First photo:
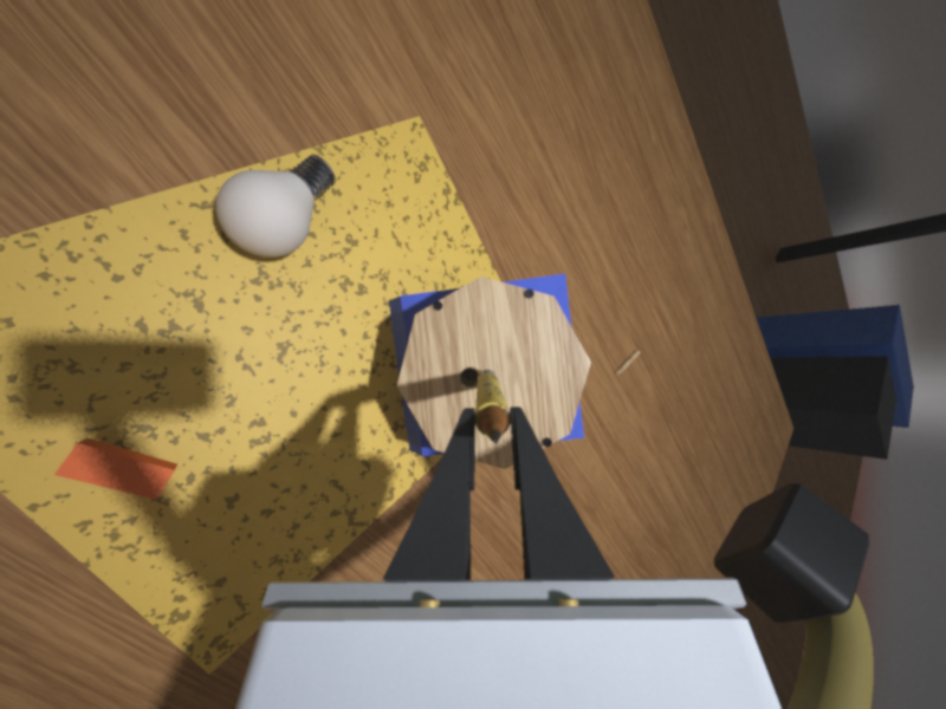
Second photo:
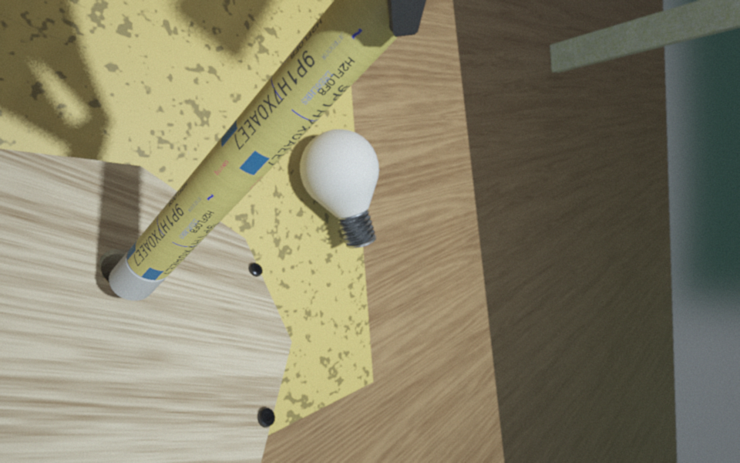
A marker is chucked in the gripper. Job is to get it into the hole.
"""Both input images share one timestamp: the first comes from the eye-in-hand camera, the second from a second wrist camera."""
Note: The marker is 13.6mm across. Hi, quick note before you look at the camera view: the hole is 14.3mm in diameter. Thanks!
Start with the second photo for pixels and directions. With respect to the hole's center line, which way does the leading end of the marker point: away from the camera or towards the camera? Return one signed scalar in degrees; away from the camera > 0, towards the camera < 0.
1

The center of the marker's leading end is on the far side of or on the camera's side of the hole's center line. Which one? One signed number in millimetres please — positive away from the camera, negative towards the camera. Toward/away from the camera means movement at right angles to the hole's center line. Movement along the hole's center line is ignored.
-12.4
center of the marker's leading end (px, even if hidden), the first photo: (487, 378)
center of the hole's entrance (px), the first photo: (469, 377)
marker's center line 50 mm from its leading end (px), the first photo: (488, 390)
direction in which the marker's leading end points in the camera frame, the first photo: [0.01, -0.06, 1.00]
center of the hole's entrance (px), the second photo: (124, 268)
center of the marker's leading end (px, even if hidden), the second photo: (131, 283)
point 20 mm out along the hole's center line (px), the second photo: (150, 238)
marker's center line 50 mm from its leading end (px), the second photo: (210, 193)
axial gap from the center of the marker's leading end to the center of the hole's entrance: 11.5 mm
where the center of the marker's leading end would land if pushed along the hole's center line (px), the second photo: (116, 300)
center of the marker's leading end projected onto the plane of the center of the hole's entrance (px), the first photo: (487, 376)
